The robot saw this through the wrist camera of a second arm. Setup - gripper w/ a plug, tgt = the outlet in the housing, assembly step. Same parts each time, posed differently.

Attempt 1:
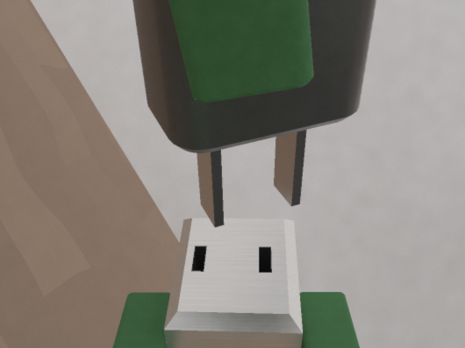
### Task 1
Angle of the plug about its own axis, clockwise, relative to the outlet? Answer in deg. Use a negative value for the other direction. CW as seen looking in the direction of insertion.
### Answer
-25
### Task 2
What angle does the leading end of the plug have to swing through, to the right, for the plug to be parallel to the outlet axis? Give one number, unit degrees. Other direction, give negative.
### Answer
0

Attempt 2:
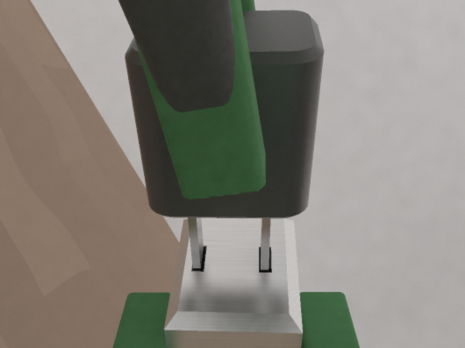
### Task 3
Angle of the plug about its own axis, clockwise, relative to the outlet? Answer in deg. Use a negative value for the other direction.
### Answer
0
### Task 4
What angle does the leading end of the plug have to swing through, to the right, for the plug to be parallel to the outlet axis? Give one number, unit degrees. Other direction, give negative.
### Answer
0
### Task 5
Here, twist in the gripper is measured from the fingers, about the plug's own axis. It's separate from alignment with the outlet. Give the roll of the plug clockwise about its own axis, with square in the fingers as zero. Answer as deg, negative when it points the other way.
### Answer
0

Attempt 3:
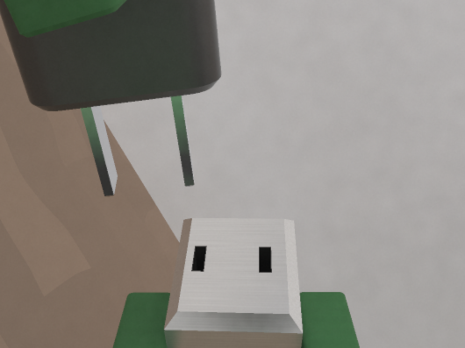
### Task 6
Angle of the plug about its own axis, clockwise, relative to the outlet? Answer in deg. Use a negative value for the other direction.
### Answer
-8
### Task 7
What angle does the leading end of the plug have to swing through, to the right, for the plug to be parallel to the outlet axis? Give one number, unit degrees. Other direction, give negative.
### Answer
-3

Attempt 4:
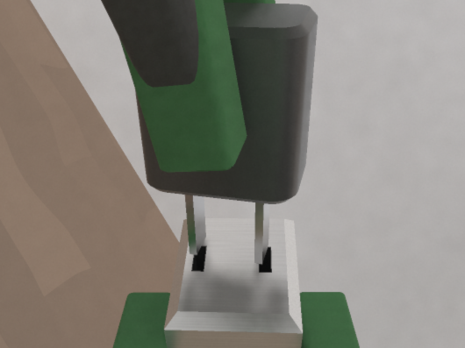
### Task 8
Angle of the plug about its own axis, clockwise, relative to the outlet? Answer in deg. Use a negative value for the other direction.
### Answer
12
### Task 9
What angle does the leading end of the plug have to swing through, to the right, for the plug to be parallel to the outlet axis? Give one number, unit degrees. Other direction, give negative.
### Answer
0
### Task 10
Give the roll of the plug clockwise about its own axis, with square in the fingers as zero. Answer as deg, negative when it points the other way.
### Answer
0

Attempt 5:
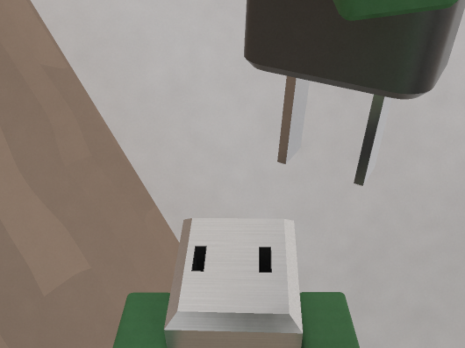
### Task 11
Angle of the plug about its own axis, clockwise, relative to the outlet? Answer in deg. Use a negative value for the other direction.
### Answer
25
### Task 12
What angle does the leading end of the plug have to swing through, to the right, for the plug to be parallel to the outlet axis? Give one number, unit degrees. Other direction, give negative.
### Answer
3

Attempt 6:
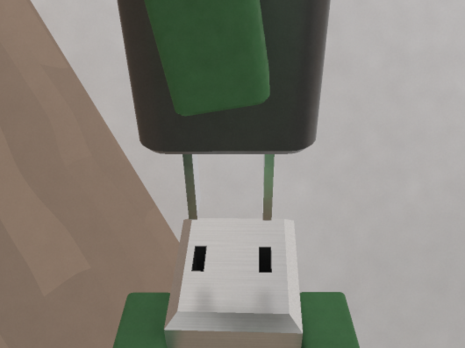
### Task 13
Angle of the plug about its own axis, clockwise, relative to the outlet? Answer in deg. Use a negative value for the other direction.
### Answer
0
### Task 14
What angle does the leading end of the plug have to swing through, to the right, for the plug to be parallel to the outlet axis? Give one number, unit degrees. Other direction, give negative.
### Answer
0

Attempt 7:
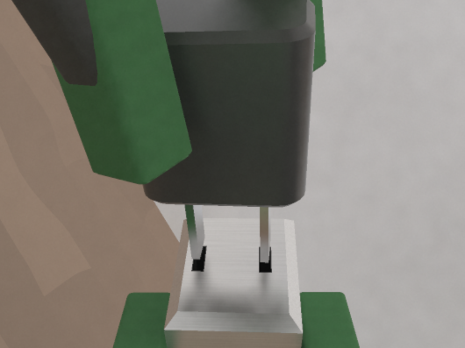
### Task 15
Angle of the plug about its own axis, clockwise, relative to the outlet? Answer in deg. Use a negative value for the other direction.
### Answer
4
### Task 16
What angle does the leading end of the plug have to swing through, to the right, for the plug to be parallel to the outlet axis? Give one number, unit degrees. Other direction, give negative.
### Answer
-2
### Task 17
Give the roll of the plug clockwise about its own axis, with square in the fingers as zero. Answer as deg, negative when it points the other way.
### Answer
-31

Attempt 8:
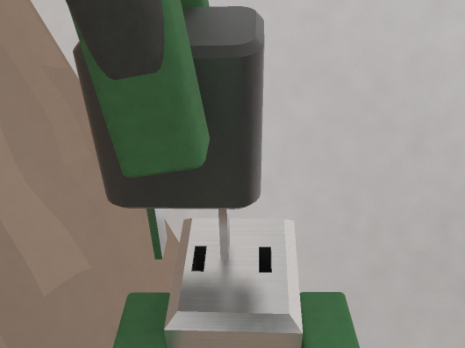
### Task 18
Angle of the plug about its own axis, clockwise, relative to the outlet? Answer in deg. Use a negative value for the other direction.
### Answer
0
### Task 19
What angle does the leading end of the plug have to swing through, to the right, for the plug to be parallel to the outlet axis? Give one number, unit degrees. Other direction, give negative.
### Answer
0
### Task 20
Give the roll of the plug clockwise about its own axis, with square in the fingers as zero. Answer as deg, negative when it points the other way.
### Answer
0
